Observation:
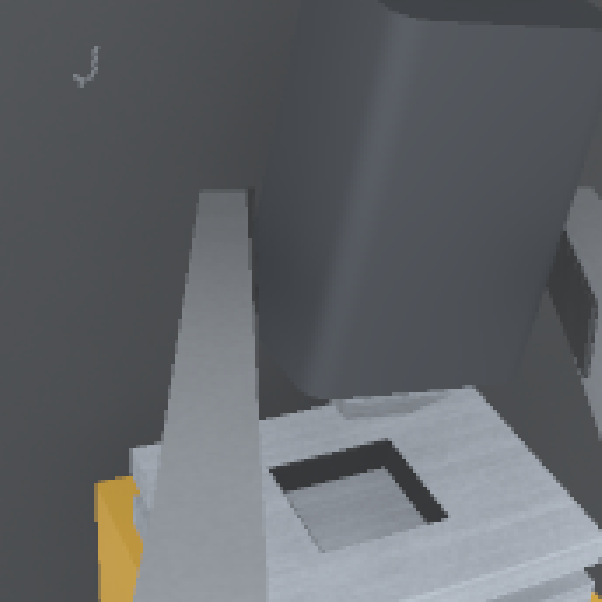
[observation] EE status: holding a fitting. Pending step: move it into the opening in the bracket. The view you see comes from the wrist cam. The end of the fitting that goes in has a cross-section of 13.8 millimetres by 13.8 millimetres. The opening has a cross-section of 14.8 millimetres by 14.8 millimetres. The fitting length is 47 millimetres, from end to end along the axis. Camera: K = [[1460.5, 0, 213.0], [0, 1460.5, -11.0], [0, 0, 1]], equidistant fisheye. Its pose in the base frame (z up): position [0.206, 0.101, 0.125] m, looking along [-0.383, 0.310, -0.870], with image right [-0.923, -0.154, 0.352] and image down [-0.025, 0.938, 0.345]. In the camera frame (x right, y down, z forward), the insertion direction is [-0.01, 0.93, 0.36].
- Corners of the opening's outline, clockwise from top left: [270, 468], [387, 439], [447, 516], [323, 551]
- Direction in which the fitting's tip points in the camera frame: [-0.19, 0.94, 0.28]
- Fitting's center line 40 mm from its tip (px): [452, 54]
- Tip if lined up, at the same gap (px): [364, 412]

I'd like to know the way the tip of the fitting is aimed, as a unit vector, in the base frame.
[0.04, 1.00, 0.01]
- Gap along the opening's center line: 11.6 mm

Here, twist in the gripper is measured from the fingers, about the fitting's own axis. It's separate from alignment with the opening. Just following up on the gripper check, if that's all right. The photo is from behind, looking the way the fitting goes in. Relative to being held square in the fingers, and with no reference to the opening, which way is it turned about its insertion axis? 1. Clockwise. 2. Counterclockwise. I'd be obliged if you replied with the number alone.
2

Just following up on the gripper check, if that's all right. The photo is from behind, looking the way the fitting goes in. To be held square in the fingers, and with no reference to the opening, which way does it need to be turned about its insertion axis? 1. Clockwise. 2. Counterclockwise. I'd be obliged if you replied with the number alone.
1

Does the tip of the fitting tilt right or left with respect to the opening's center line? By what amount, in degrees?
Left, 9 deg

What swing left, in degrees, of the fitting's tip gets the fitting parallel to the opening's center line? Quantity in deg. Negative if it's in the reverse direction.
-9
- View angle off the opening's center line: 49 deg
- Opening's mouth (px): [357, 493]

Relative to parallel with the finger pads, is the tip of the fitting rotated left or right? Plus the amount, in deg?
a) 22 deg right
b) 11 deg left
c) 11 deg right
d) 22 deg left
b
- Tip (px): [361, 396]

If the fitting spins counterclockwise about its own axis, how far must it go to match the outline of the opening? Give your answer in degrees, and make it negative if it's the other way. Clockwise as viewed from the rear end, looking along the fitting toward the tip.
-1
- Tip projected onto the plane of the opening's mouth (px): [354, 477]

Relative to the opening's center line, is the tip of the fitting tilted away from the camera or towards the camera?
Towards

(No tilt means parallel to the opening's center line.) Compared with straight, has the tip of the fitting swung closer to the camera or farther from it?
closer

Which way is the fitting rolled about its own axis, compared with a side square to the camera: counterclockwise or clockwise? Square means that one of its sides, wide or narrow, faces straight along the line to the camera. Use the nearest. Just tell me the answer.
Counterclockwise
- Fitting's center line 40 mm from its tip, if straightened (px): [386, 60]

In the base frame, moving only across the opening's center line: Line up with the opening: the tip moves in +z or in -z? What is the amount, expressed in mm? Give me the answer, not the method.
+z, 2.6 mm

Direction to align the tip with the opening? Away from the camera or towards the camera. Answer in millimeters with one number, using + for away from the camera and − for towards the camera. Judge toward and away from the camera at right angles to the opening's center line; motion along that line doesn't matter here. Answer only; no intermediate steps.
-2.6

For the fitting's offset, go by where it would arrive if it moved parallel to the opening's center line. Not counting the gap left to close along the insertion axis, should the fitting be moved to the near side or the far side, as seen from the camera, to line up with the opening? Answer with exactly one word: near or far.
near
